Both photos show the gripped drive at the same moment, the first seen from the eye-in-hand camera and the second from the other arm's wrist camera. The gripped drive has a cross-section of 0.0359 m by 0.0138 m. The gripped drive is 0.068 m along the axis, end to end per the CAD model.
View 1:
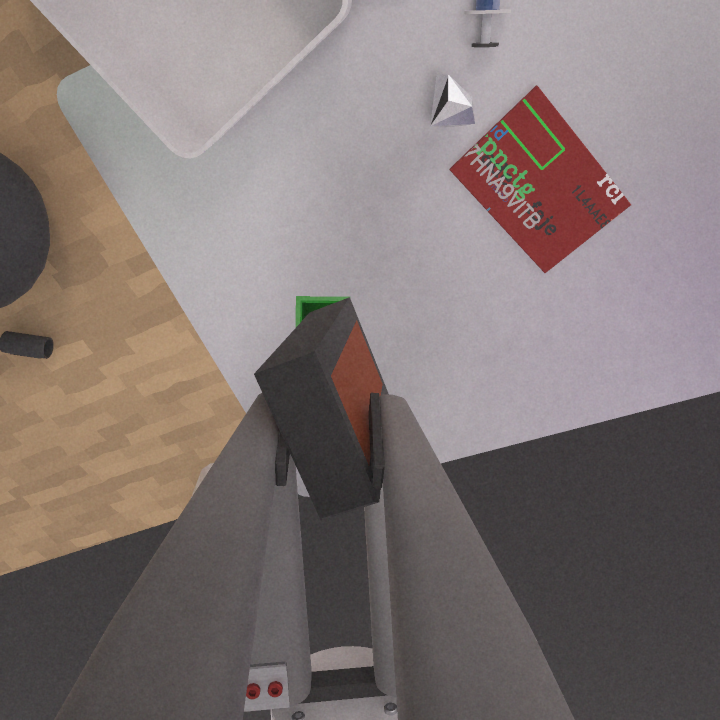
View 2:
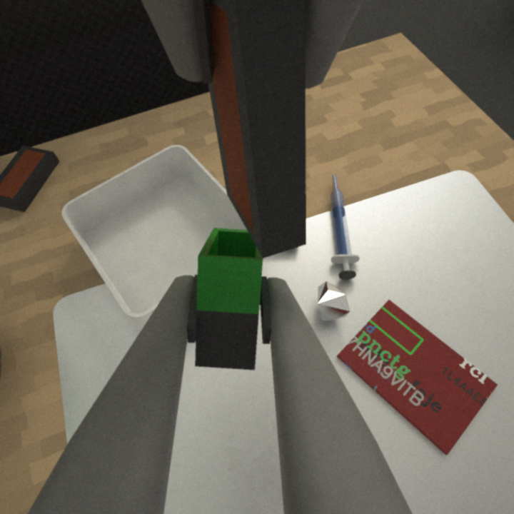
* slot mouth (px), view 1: (323, 353)
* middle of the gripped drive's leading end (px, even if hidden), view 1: (351, 355)
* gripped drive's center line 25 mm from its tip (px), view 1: (341, 379)
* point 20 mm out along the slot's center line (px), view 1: (322, 338)
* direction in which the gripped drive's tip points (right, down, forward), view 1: [0.09, -0.27, 0.96]
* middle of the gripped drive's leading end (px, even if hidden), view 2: (263, 219)
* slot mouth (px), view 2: (234, 241)
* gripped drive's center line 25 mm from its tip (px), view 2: (256, 150)
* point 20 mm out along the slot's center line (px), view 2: (237, 181)
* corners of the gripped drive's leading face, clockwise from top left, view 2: (230, 197), (262, 188), (302, 245), (265, 257)
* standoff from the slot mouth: 8.6 mm
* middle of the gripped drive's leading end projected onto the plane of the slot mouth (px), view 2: (261, 245)
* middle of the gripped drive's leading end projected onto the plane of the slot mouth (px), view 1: (350, 361)

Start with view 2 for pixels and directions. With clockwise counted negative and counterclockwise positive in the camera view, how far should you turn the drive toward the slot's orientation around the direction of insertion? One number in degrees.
-21°

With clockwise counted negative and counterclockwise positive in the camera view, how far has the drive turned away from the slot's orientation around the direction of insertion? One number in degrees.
+21°

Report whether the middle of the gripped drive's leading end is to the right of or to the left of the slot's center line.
right

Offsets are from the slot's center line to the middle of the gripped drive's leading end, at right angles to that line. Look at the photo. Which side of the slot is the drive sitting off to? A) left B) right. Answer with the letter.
B

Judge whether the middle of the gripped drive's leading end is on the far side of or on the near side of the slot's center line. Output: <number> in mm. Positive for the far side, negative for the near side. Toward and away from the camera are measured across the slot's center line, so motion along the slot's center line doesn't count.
-2.7

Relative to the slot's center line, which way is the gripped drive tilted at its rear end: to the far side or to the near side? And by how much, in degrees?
28 deg to the near side

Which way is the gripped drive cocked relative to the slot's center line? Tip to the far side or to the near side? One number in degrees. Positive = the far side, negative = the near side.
28

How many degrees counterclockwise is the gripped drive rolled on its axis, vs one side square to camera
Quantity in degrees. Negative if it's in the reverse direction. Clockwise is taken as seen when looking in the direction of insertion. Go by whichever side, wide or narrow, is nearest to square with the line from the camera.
18

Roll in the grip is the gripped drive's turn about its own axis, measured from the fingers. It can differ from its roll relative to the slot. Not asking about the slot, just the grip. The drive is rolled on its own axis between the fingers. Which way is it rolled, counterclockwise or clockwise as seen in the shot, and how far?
Counterclockwise, 24°

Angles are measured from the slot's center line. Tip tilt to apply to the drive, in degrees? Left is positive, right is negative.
+9°

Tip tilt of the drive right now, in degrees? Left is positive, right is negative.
-9°

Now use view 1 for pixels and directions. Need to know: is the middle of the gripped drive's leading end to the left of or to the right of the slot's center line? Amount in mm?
9.1 mm right
